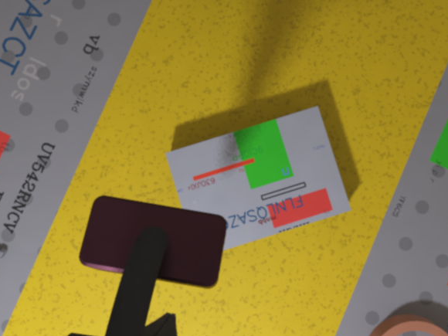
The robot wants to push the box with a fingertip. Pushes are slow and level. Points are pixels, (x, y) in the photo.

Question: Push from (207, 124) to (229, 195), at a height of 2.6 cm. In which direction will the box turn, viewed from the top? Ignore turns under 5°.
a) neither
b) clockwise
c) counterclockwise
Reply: c
